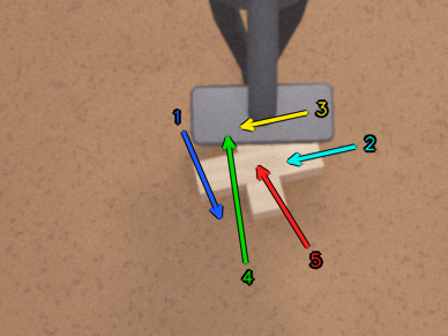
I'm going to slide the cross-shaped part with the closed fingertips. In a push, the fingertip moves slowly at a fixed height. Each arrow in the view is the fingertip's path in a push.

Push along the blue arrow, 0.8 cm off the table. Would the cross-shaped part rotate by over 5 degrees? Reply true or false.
true
